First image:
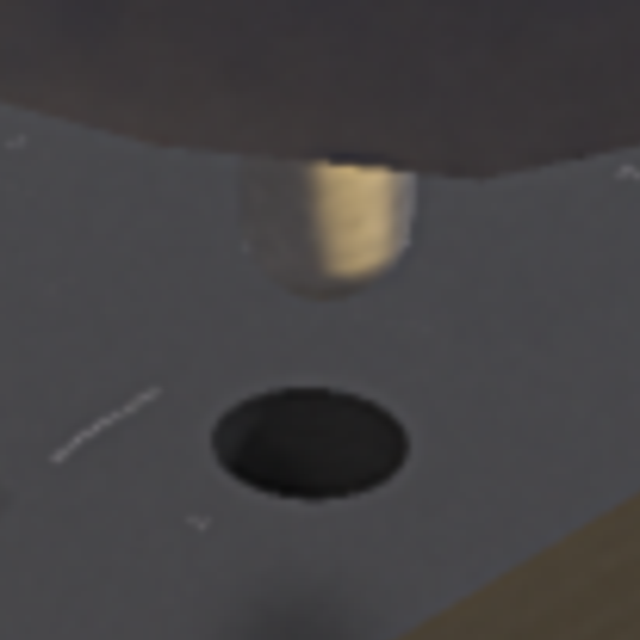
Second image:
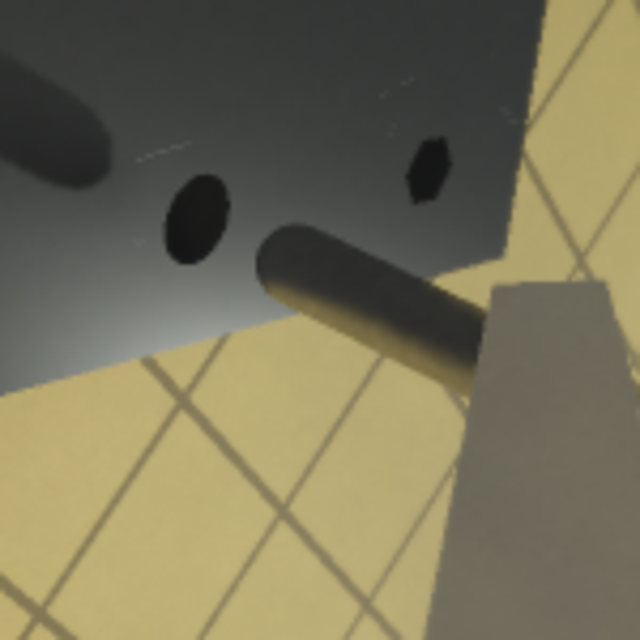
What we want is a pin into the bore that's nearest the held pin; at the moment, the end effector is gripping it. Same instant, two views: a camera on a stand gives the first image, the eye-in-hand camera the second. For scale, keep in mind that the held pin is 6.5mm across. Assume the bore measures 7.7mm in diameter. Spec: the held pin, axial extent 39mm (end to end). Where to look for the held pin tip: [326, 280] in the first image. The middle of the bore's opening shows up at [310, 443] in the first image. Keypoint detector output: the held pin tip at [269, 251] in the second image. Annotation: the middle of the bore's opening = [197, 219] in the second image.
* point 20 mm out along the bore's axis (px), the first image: [335, 2]
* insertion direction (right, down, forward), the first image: [-0.10, 0.87, 0.48]
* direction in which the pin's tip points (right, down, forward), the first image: [-0.05, 0.82, 0.57]
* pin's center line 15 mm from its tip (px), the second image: [405, 318]
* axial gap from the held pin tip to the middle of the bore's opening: 7.7 mm
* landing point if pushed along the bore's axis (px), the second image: [197, 223]
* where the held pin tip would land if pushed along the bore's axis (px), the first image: [316, 445]
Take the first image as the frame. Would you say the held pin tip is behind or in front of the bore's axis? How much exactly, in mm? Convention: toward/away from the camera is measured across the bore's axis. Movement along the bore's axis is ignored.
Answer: 0.1 mm in front
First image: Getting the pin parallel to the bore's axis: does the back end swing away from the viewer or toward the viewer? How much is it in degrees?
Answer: 5° away
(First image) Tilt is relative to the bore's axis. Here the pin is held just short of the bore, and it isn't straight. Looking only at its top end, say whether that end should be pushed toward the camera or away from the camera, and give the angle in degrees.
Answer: Away from the camera, 5°
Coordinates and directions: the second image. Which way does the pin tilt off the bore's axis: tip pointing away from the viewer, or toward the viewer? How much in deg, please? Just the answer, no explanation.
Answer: 5° away
